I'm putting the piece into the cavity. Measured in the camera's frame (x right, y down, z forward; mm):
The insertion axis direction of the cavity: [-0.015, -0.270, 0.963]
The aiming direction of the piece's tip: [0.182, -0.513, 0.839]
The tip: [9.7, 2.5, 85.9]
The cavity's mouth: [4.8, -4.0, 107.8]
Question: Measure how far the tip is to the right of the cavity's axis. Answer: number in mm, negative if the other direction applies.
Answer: 5
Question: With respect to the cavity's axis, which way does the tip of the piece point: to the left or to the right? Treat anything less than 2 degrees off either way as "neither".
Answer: right
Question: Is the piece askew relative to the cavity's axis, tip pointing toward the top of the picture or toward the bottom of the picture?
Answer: up
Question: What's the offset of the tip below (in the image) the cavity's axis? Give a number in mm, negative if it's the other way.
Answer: 0
